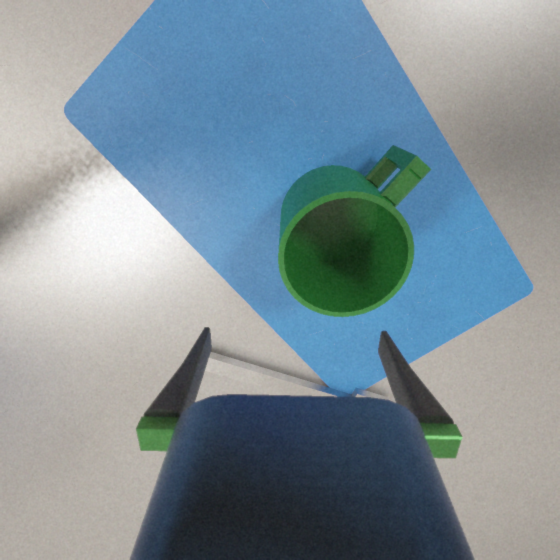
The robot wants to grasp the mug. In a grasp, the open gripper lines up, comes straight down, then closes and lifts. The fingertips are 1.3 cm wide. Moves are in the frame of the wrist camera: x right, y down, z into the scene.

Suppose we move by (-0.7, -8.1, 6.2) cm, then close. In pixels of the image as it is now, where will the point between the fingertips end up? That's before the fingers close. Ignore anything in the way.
(280, 190)

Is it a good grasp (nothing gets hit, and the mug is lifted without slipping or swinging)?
No

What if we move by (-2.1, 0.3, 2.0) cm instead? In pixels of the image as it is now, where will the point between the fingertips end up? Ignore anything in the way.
(250, 339)

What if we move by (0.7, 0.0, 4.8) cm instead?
(304, 326)
